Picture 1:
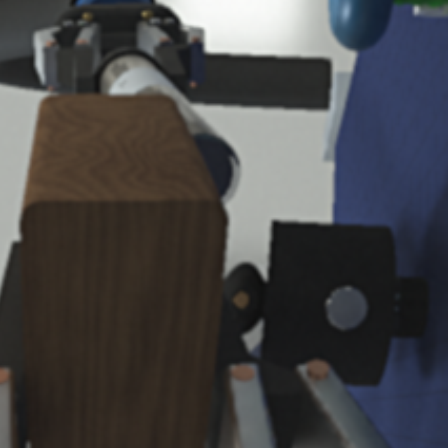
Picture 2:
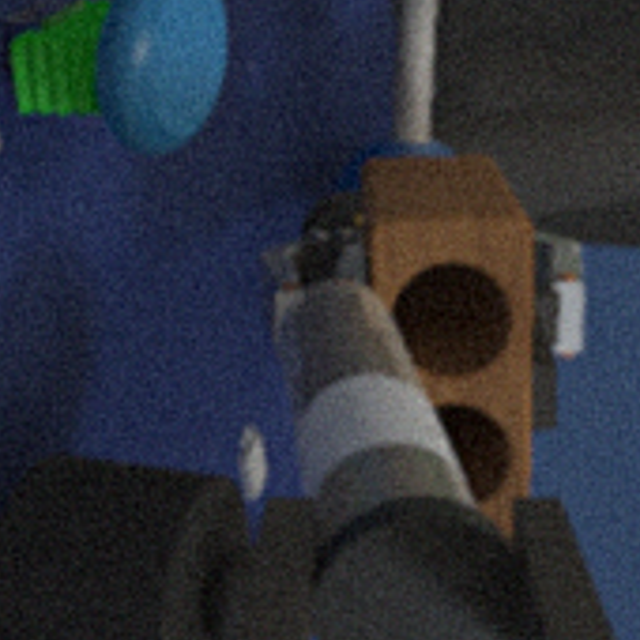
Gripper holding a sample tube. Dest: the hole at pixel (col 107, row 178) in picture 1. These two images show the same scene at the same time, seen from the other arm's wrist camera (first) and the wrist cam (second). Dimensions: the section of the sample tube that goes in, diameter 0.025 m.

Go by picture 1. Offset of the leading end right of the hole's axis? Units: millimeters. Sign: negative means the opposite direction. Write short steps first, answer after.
Leading end at (198, 177), hole at (107, 178)
Gap along the axis ≈ 2.9 mm
Pushed straight in, it lands at (200, 181)
Its miss has a component of 88.9 px right
Scale that way ≈ 3.72 px/mm
Offset = 88.9 / 3.72 = 23.9 mm
=> 23.9

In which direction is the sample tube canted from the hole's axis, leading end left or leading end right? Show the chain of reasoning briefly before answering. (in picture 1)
Leading end at (198, 177)
50 mm back along its center line: (160, 126)
If it were straight, that would be at (175, 123)
The difference has a component of 15.1 px left
At about 2.96 px/mm, that's 15.1 / 2.96 = 5.1 mm
Its back end leans asin(5.1 / 50) = 6° that way, so its leading end points right
=> Right

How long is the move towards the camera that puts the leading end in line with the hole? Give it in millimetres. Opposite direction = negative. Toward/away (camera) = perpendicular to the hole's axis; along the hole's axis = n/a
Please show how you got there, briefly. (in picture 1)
Picture 1: leading end at (198, 177), hole at (107, 178)
Picture 2: leading end at (335, 334), hole at (450, 321)
Let g be the gap along the axis, d the offset away from picture 1's camera, and s the offset to the right in picture 1
s ≈ 23.9 mm
In picture 1 it looks -2.6 mm out along the axis: 0.37 g - 0.92 d + 0.15 s = -2.6
In picture 2 it looks -3.8 mm out along the axis: 0.31 g + 0.82 d - 0.47 s = -3.8
Solving: g = 3.0 mm, d = 7.9 mm
=> 7.9
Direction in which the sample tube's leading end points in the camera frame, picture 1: [0.10, 0.26, -0.96]
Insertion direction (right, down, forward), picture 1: [0.00, 0.28, -0.96]
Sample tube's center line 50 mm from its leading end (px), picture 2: (362, 424)
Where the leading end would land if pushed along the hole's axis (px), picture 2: (335, 330)
